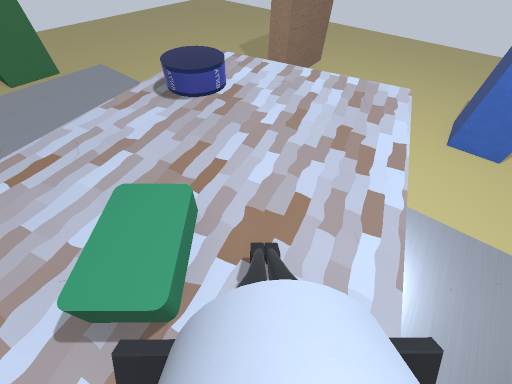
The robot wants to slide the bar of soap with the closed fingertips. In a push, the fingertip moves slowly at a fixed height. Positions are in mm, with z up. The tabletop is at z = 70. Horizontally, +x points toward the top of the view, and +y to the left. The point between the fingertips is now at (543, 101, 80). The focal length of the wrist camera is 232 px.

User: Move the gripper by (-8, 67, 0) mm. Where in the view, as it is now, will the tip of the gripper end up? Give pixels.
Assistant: (161, 257)

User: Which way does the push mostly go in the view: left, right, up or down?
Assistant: left

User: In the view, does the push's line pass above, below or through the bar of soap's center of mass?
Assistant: Below it

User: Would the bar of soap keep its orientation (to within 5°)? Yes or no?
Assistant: No

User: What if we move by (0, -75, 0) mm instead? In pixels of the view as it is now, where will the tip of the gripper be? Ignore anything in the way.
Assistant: (372, 249)

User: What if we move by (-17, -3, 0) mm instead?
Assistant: (268, 271)

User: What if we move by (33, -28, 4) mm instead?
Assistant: (300, 205)

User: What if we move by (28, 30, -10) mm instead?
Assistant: (224, 220)

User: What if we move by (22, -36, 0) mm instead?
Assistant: (311, 220)

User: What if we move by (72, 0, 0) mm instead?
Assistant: (262, 173)
